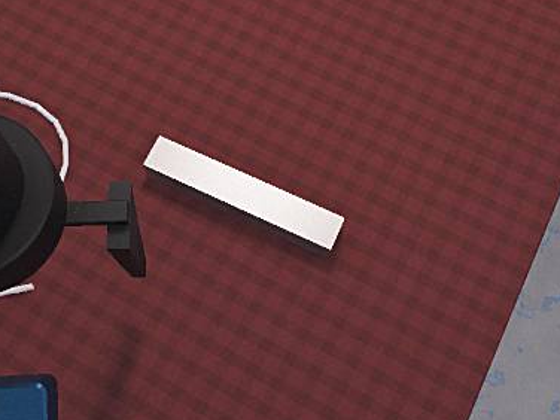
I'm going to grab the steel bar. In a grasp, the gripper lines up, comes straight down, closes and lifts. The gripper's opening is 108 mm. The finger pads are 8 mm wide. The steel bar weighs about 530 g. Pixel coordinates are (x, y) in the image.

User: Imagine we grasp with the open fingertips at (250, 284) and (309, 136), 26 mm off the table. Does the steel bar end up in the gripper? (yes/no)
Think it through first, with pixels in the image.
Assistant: Way in: clear.
Between the pads: nothing. They close 4 mm short of it.
Answer: no
